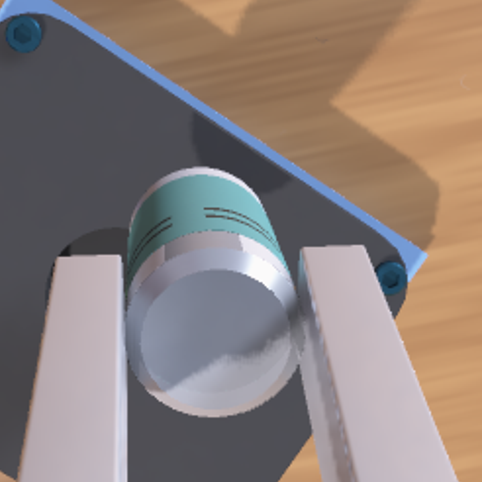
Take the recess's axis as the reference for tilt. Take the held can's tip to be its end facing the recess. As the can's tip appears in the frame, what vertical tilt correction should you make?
Tip tilted down
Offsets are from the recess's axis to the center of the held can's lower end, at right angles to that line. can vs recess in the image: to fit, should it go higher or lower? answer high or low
low
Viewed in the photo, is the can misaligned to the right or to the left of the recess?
Right
